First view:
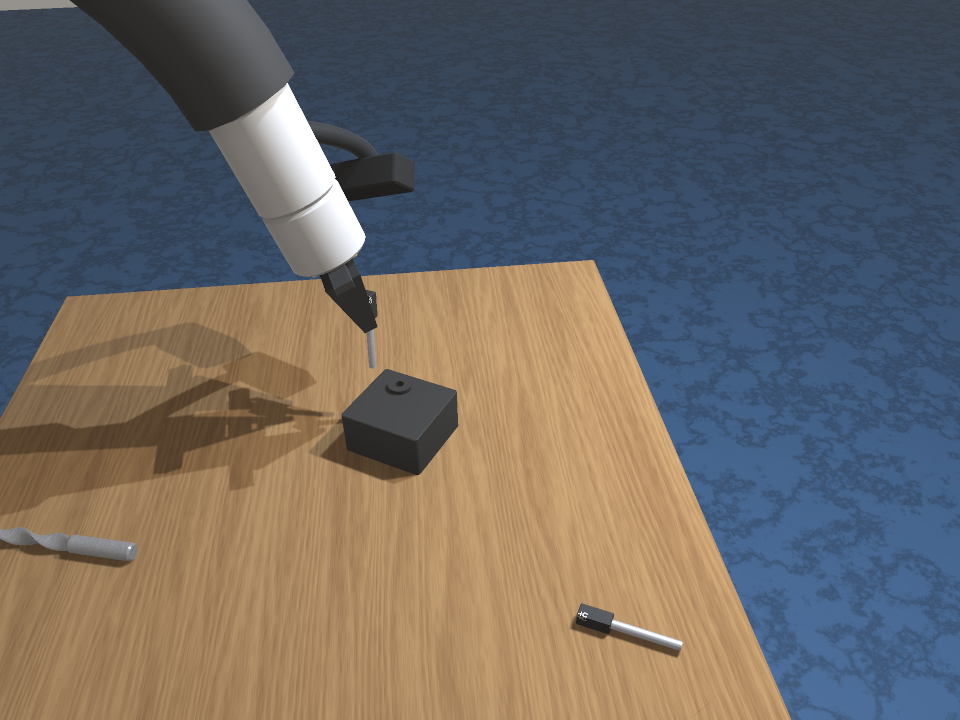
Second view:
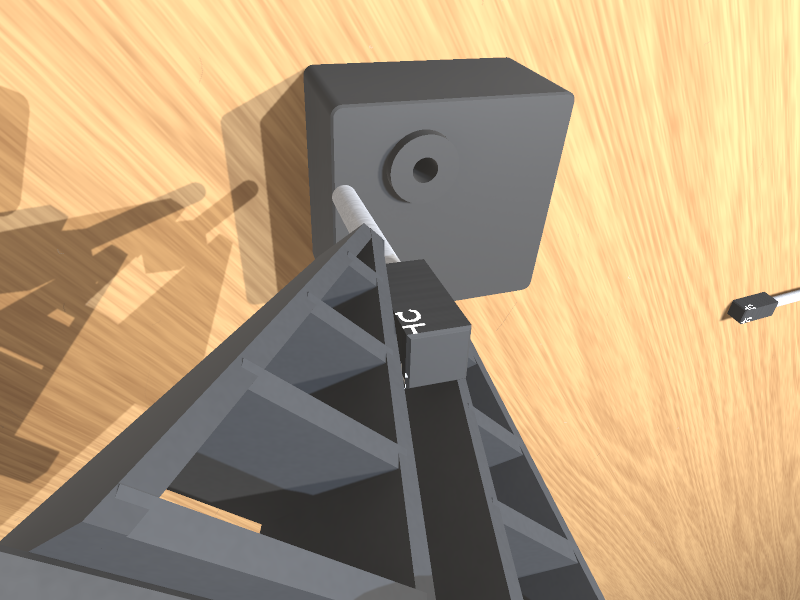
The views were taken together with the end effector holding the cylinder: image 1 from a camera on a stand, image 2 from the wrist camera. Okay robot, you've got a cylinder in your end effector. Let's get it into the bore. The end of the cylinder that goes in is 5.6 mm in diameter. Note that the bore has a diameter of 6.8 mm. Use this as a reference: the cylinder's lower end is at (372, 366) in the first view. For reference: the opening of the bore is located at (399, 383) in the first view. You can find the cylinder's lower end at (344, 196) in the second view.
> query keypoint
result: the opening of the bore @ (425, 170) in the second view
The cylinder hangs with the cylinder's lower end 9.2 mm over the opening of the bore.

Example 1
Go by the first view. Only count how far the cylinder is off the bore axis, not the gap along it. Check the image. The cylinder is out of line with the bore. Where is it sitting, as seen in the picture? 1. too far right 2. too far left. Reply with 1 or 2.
2
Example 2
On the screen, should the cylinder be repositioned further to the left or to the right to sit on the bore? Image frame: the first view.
It should be repositioned further to the right.
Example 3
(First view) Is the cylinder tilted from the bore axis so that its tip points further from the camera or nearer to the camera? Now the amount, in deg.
6 degrees nearer
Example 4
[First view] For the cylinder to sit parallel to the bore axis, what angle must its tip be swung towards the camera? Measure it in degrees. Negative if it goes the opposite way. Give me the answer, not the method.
-6
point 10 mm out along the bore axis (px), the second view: (440, 187)
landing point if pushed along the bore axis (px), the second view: (335, 179)
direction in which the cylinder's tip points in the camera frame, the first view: [0.00, 0.86, 0.51]
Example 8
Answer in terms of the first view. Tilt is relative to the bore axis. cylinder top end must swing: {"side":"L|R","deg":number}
{"side":"L","deg":2}
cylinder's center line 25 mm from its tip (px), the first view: (370, 337)
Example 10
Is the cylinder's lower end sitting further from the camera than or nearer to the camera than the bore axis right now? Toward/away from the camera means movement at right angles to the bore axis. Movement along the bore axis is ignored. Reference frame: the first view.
further
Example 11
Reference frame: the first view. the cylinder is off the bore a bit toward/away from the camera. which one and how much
away, 13.4 mm
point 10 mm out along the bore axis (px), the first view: (398, 373)
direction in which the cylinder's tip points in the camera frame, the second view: [-0.28, -0.51, 0.82]
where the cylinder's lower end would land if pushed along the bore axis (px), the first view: (373, 376)
